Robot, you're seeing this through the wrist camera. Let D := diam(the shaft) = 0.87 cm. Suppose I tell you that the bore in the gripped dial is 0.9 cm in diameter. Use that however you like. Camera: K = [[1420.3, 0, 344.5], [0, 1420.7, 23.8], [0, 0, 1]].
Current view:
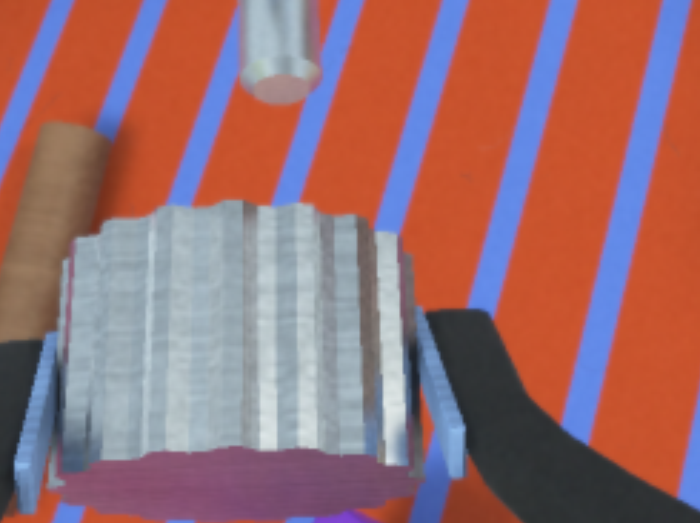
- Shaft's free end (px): (281,89)
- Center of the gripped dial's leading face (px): (239,265)
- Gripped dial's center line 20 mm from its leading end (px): (238,488)
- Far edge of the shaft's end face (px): (281,104)
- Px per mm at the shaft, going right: 9.7
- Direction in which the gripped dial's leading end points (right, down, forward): [-0.03, -0.87, 0.49]
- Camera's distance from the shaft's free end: 14.7 cm
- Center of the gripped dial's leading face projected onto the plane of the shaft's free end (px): (236,73)

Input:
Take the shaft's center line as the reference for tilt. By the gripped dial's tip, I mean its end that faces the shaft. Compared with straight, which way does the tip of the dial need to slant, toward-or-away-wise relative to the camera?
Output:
Away from the camera

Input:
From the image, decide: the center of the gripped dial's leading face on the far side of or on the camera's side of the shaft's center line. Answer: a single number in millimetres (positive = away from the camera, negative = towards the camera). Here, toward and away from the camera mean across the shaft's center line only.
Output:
-3.3

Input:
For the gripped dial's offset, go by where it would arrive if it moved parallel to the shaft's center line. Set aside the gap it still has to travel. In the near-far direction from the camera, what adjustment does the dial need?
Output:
Move it farther from the camera.
